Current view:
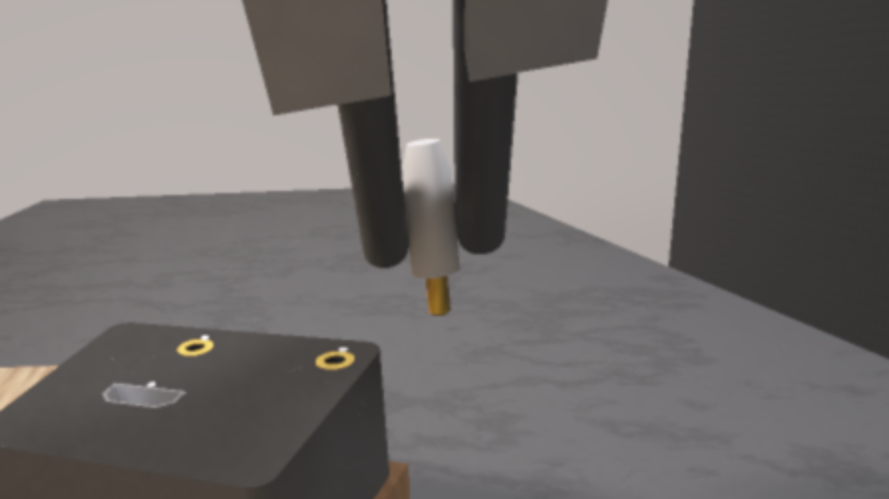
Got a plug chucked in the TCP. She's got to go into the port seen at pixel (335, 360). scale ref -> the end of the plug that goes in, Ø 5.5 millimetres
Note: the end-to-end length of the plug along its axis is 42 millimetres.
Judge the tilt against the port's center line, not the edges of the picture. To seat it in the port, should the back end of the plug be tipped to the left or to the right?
right

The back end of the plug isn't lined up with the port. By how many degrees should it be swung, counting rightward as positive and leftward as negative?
+2.5°

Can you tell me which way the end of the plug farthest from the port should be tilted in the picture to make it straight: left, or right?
Right

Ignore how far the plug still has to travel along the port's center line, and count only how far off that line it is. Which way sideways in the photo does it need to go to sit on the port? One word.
left

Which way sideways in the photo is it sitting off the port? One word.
right

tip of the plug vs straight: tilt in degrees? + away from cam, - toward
-6.5°
